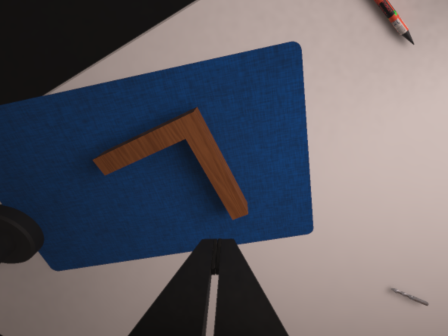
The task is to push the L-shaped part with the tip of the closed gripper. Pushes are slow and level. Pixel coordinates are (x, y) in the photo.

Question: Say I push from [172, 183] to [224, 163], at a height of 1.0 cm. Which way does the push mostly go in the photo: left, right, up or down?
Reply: right

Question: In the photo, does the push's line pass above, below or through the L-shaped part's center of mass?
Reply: Below it

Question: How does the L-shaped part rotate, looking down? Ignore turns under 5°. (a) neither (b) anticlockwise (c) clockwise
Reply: b
